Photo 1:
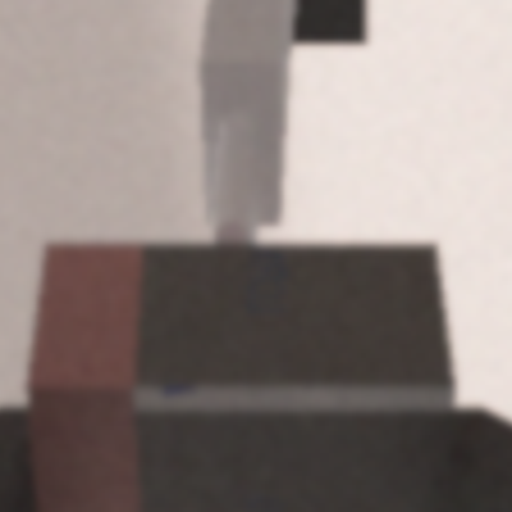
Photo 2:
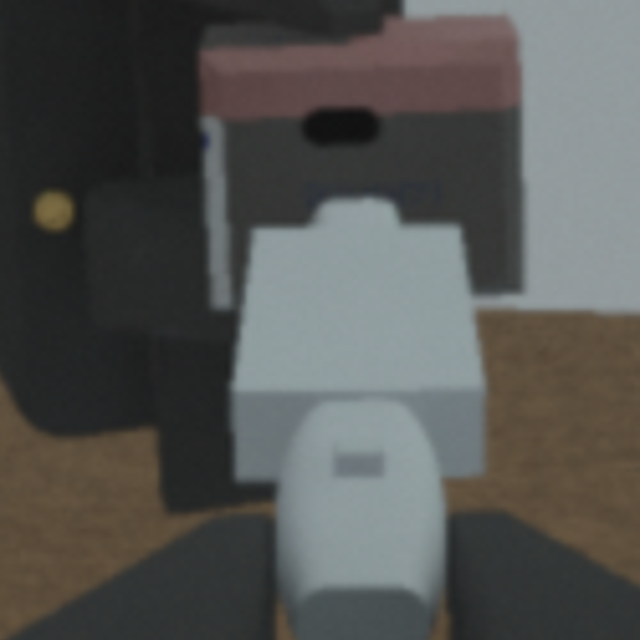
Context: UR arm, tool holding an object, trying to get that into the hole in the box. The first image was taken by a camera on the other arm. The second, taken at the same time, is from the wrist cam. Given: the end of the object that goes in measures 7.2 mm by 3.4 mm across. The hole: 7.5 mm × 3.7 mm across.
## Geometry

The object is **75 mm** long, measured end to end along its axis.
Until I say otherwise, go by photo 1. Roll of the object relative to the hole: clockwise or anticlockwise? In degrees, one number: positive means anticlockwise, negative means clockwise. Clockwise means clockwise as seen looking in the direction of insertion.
-1.3

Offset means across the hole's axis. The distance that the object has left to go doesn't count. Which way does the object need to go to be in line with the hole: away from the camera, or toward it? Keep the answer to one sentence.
It needs to go toward the camera.

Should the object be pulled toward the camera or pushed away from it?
pulled

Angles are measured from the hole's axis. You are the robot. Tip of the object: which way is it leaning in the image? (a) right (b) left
b

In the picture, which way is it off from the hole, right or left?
right
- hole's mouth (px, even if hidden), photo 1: [166, 371]
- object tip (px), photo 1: [232, 249]
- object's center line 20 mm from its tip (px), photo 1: [245, 102]
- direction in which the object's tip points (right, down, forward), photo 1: [-0.05, 0.51, -0.86]
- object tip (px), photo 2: [356, 213]
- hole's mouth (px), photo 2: [340, 127]
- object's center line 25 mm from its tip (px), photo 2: [357, 311]
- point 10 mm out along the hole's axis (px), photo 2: [341, 150]
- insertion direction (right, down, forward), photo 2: [0.00, -0.15, 0.99]
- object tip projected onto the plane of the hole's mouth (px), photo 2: [354, 172]
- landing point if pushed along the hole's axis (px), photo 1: [231, 382]
